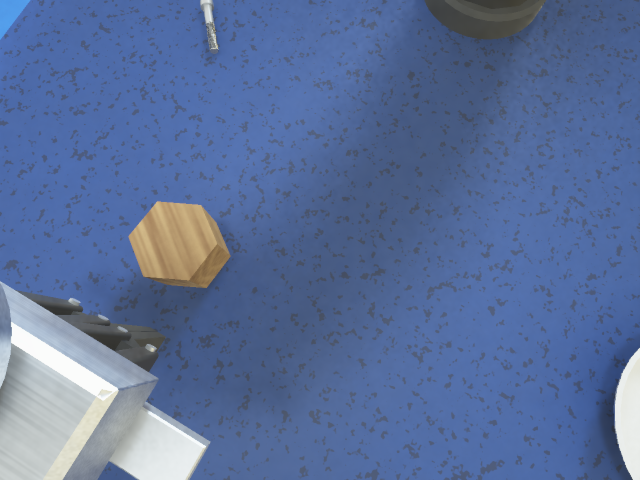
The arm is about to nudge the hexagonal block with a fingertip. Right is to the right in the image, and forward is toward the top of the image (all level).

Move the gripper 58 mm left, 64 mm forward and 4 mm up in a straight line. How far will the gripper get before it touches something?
All the way
